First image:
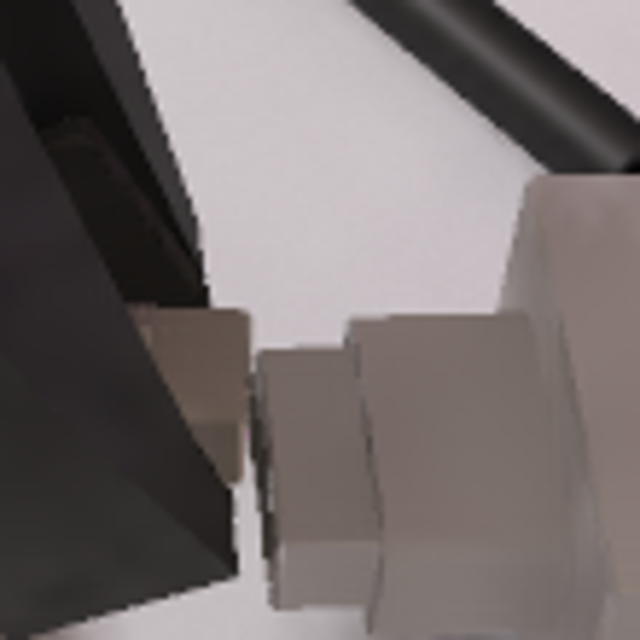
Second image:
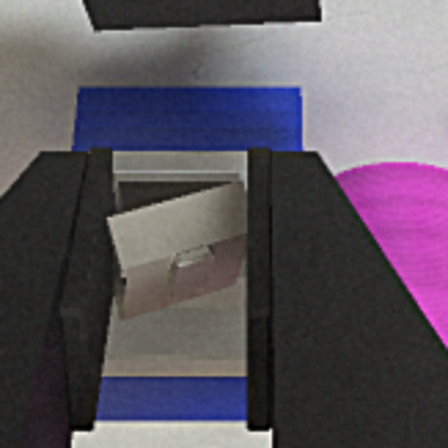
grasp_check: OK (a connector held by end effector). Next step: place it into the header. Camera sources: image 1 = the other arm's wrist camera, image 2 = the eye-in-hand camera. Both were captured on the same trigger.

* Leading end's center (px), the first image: (248, 396)
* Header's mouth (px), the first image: (261, 477)
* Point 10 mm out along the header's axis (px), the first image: (116, 482)
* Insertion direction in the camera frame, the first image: [1.00, -0.02, 0.07]
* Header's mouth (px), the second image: (173, 203)
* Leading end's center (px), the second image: (171, 282)
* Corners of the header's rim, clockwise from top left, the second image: (117, 181), (231, 181), (231, 226), (114, 226)
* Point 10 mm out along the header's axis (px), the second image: (168, 169)
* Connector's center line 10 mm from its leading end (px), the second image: (180, 242)
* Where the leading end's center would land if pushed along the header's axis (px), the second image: (172, 286)
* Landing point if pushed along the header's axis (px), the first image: (272, 395)
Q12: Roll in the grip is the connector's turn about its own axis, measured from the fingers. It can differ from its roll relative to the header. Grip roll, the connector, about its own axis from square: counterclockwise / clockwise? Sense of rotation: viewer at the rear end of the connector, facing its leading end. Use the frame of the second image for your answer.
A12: Counterclockwise
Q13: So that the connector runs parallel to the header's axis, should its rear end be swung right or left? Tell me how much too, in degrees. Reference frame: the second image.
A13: Left, 9 deg
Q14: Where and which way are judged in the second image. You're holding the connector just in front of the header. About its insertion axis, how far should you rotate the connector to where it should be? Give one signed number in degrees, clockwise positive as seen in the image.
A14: +20°
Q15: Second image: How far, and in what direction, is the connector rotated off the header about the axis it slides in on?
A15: 20 degrees counterclockwise
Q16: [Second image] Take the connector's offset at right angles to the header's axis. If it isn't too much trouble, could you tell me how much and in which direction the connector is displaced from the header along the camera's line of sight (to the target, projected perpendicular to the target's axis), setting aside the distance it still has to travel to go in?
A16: 9.2 mm toward the camera
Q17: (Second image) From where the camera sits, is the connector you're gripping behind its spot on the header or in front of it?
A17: In front
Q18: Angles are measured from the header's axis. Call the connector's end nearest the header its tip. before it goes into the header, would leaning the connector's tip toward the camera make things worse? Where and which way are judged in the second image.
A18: yes
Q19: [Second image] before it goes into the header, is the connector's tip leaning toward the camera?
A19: yes
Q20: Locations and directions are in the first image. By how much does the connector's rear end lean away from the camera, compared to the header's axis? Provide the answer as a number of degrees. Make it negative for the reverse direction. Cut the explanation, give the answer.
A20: +9
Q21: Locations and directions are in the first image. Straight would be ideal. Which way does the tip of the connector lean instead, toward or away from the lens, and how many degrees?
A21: Toward the lens, 9°
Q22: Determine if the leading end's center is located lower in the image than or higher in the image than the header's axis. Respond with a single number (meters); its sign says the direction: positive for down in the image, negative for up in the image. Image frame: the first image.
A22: -0.0055
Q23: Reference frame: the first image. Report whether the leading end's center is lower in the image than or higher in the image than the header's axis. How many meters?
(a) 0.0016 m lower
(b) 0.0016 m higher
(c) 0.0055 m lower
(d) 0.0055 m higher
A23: d
